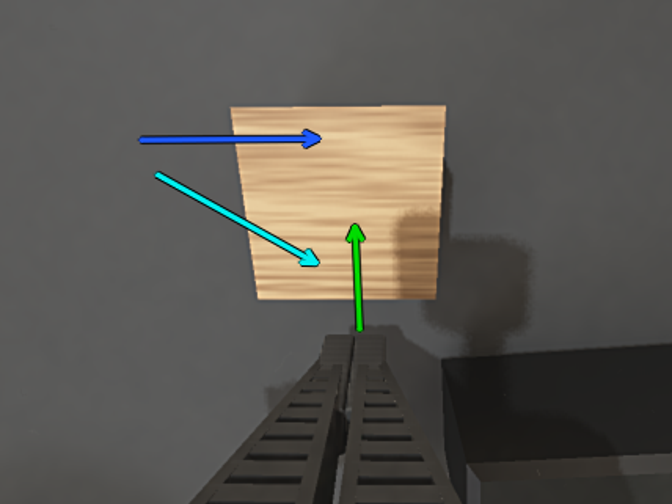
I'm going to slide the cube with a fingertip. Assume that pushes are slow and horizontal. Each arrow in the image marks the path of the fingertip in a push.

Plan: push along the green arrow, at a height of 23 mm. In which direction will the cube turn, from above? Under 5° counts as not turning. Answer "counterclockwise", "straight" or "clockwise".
straight

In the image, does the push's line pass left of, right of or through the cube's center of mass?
Through it

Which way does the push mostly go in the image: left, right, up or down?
up
